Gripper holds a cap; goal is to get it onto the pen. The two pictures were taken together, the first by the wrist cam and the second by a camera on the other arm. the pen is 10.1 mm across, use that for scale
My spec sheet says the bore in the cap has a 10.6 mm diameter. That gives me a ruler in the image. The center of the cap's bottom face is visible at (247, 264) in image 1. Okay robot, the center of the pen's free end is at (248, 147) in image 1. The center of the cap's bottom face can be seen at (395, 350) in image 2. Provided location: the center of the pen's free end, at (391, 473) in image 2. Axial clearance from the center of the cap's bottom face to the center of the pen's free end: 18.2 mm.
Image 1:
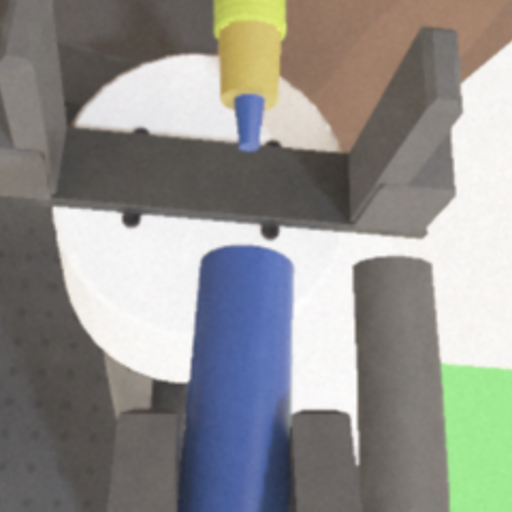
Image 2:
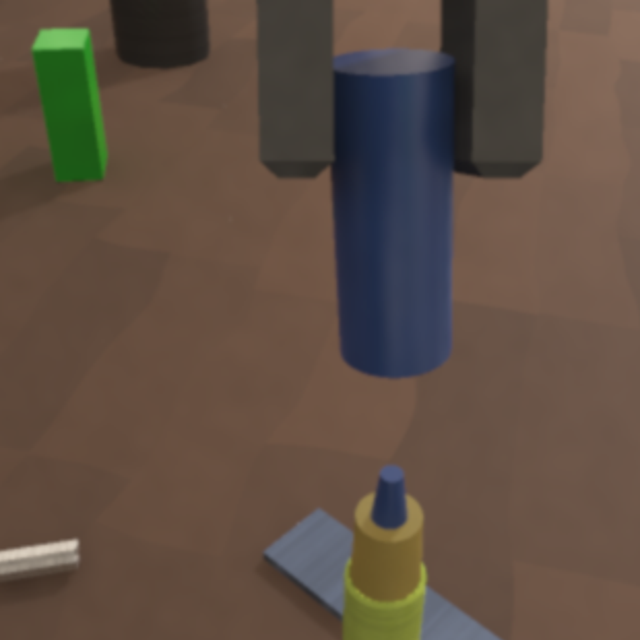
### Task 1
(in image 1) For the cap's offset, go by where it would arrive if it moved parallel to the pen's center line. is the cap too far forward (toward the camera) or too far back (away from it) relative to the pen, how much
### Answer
too far forward, 2.2 mm

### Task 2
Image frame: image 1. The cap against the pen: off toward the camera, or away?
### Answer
toward the camera

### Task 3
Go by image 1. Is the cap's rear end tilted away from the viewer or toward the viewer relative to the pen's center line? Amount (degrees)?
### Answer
8° toward

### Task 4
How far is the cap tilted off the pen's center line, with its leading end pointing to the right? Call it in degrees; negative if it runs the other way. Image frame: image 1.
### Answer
3

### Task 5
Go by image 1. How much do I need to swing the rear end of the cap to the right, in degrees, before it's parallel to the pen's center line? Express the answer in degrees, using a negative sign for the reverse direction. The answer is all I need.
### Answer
3

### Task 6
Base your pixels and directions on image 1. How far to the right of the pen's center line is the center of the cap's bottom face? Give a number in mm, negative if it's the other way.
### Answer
-0.1

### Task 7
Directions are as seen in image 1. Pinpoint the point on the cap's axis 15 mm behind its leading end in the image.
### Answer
(240, 375)

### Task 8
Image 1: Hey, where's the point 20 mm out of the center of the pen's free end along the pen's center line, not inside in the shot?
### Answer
(247, 281)

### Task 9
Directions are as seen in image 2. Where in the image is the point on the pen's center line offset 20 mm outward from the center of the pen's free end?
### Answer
(399, 349)

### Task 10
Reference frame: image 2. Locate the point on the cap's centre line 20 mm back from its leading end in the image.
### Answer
(392, 190)

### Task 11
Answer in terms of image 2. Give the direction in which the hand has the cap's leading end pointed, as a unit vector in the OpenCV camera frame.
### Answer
[0.03, 0.90, 0.44]

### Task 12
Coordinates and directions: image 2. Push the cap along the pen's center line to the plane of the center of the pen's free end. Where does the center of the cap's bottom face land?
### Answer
(388, 461)

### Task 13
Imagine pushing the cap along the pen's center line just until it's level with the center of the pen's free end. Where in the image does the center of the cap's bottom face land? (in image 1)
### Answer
(248, 141)
